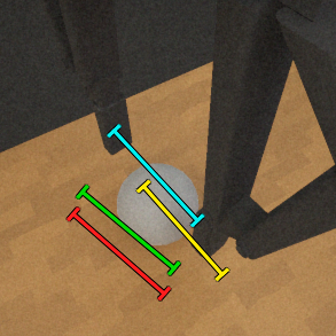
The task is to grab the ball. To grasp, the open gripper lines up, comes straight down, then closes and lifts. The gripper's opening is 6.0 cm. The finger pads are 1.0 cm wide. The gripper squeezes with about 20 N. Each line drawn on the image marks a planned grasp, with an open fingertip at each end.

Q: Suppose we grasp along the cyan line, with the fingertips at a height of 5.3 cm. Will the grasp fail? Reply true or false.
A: true
